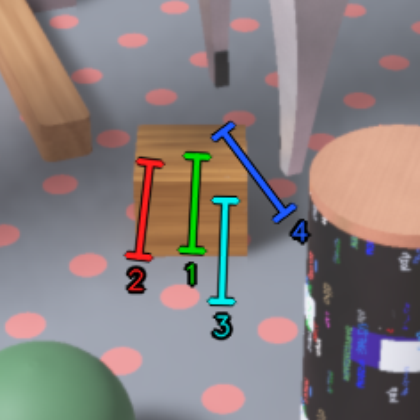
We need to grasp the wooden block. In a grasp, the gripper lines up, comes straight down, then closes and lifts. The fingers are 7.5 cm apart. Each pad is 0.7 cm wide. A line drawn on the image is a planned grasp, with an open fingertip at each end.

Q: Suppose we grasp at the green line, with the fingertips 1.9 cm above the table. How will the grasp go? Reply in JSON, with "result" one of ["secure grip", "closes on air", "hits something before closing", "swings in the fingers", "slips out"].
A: {"result": "secure grip"}
